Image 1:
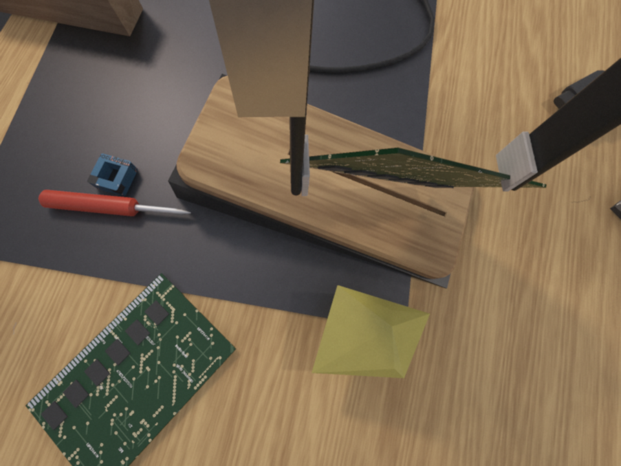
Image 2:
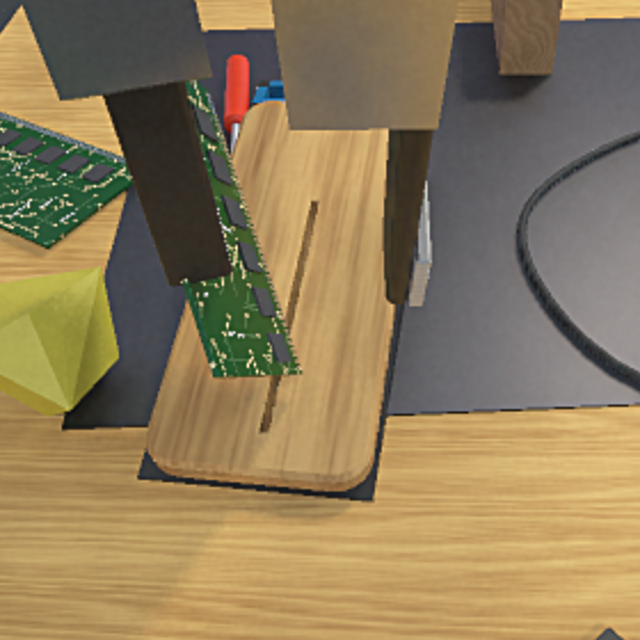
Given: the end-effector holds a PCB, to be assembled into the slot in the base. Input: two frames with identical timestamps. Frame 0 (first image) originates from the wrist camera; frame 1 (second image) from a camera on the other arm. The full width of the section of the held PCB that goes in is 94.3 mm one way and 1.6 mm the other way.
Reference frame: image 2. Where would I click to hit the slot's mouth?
(291, 306)
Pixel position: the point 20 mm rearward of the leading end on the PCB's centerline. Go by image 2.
(227, 221)
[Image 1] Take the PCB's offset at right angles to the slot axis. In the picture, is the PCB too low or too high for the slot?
It's too low in the picture.
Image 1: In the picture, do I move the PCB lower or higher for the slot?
Move it higher in the picture.
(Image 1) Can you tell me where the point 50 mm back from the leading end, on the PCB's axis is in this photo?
(457, 172)
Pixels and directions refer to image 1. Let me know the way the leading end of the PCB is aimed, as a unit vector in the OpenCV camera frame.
[-0.58, -0.11, 0.81]
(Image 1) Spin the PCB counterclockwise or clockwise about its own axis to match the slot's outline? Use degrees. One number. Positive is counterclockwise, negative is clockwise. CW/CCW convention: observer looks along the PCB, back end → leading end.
-22
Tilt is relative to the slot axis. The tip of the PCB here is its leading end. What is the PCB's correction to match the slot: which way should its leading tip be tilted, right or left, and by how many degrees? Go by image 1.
Right, 28 degrees
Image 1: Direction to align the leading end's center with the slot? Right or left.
right
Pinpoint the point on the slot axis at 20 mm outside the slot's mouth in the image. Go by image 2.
(282, 268)
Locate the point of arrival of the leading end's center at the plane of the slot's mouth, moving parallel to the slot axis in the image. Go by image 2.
(267, 284)
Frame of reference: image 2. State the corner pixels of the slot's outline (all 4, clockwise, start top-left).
(310, 202), (318, 203), (268, 429), (259, 428)
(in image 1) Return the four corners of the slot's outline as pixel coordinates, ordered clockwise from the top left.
(291, 150), (444, 211), (443, 215), (290, 155)
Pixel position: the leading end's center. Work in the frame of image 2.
(253, 232)
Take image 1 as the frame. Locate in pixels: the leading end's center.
(363, 175)
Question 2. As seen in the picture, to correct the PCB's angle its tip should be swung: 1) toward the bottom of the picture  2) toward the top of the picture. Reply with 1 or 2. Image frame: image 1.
1
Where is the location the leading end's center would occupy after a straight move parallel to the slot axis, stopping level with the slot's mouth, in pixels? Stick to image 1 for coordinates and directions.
(349, 193)
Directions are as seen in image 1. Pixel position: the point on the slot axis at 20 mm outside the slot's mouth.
(380, 169)
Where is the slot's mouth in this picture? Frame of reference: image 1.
(368, 183)
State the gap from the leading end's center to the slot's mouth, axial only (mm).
26.6 mm
